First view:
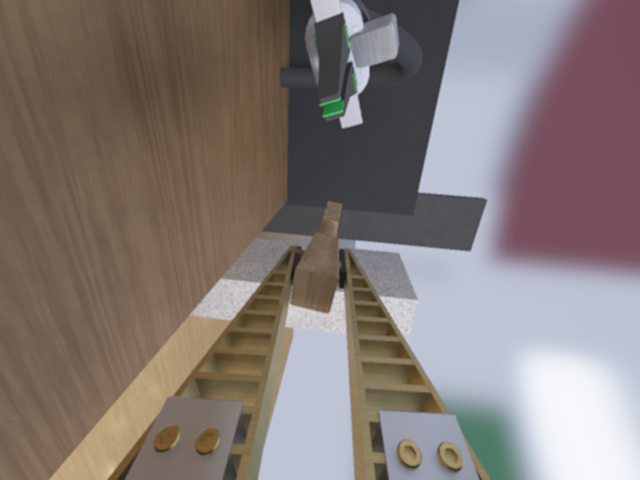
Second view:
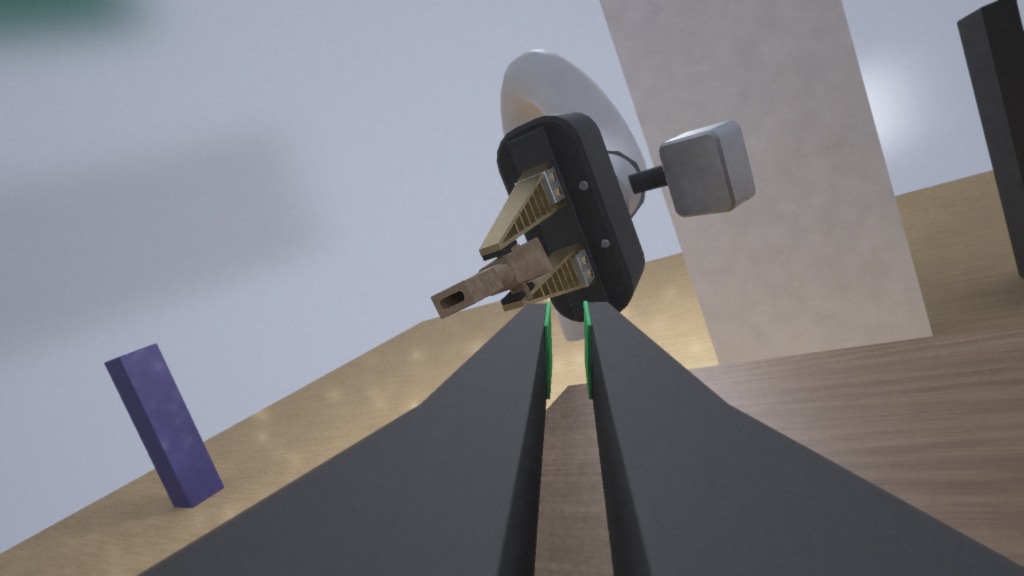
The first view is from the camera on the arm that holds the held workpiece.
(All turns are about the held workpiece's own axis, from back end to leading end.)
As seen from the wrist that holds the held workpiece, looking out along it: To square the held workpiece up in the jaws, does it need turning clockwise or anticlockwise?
anticlockwise

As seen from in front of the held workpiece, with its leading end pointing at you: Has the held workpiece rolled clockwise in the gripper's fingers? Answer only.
no
